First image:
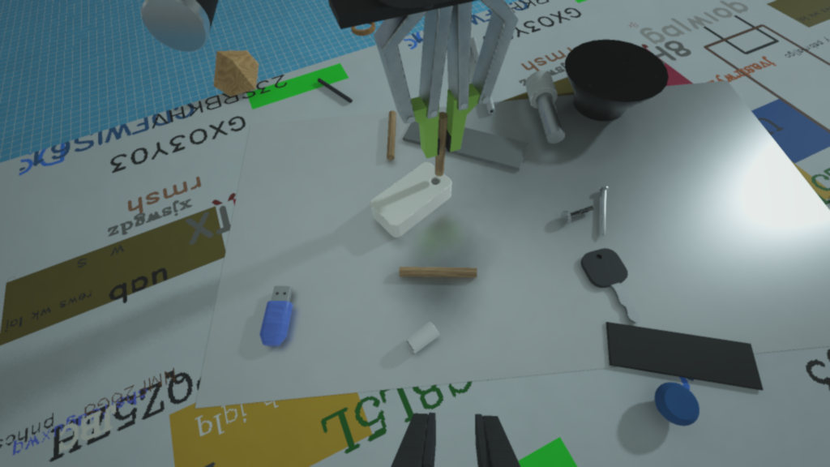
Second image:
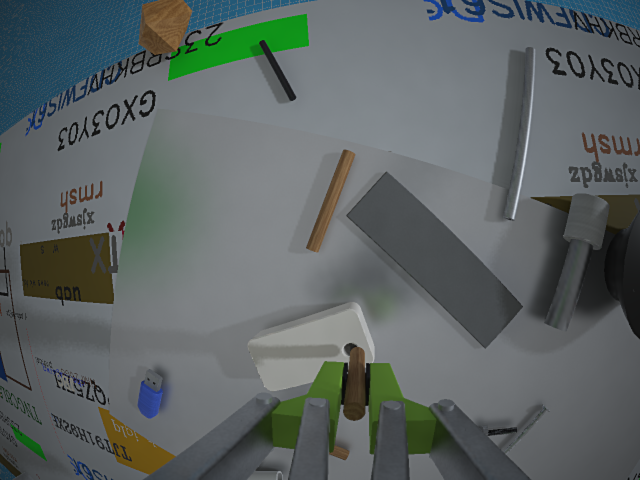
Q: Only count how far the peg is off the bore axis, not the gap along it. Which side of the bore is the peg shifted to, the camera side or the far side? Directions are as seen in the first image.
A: The far side, 2.3 mm.

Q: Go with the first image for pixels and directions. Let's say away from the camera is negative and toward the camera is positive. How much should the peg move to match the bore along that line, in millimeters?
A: +2.3 mm

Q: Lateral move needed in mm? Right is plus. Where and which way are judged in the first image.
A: -3.1 mm

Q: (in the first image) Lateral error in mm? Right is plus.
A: 3.1 mm

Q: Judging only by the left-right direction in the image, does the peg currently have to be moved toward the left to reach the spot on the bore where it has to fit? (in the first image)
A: Yes

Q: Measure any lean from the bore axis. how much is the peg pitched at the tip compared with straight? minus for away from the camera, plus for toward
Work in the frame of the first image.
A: +2°
